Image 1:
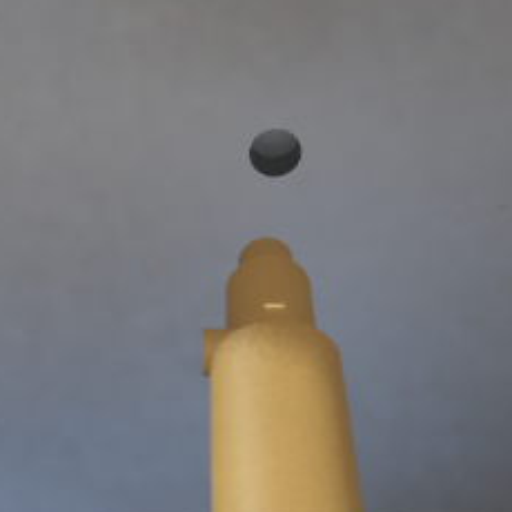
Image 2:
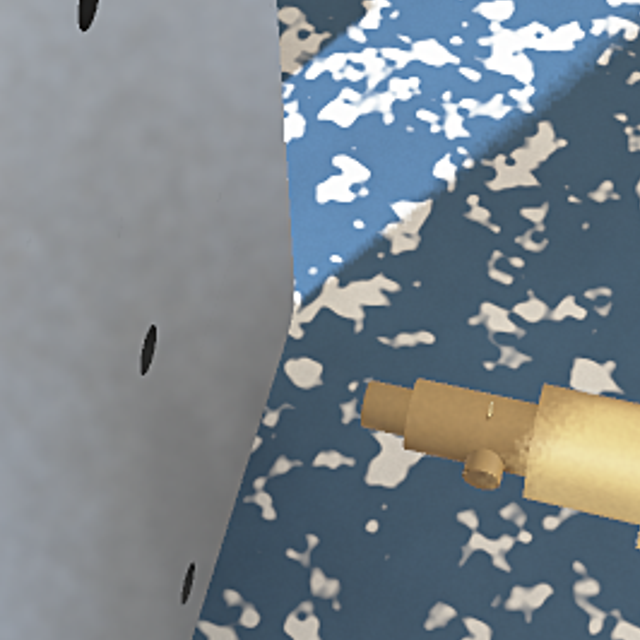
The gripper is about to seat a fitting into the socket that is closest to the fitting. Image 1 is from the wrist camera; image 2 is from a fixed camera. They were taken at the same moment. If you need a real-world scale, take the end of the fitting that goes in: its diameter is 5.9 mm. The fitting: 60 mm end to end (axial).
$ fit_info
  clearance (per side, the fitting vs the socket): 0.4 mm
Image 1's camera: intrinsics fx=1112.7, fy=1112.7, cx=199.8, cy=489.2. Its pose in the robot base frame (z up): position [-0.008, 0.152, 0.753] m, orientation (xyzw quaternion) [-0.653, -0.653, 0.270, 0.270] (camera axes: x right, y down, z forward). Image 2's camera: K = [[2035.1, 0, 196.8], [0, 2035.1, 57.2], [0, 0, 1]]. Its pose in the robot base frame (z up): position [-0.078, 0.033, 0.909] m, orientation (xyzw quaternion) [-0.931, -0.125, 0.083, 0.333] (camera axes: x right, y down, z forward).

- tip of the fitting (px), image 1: (265, 260)
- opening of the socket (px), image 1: (275, 153)
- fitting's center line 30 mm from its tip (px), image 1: (279, 450)
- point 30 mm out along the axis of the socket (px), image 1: (288, 288)
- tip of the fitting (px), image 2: (365, 403)
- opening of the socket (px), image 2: (148, 349)
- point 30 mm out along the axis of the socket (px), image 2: (373, 400)
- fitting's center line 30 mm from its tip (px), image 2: (607, 457)
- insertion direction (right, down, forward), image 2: [-0.95, -0.18, 0.24]
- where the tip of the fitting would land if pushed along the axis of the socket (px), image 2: (139, 352)
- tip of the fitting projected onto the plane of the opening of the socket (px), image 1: (255, 128)
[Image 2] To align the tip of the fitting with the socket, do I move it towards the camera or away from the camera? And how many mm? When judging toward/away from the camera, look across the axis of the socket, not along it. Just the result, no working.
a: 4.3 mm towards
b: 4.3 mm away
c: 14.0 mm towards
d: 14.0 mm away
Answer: b
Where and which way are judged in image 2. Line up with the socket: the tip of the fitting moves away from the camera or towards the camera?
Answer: away
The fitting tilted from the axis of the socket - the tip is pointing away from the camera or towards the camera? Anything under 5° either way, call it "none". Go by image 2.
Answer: none
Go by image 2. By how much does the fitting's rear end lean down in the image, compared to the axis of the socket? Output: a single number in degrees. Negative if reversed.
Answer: 0
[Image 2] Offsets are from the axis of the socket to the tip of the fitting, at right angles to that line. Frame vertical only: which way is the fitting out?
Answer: Toward the bottom
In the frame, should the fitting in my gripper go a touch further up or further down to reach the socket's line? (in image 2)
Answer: up
